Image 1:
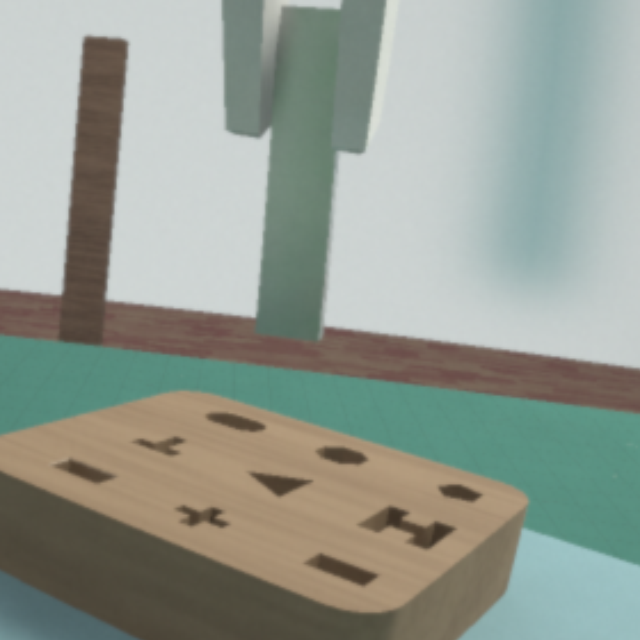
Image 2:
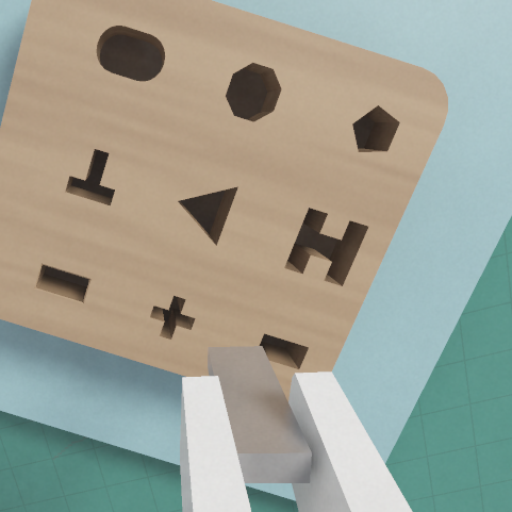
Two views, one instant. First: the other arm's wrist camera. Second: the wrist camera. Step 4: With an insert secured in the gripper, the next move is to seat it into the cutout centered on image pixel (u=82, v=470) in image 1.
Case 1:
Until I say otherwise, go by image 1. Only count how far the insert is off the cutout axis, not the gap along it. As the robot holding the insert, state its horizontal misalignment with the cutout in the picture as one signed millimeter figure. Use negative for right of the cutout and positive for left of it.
-37.7 mm

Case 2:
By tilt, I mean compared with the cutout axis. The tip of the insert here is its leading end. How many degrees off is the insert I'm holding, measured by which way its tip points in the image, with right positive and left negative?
2°

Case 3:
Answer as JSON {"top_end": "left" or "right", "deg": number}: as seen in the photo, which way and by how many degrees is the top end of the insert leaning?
{"top_end": "left", "deg": 2}

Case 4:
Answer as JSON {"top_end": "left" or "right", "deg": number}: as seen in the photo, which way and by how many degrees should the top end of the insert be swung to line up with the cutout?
{"top_end": "right", "deg": 2}

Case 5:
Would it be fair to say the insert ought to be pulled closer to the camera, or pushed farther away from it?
pushed
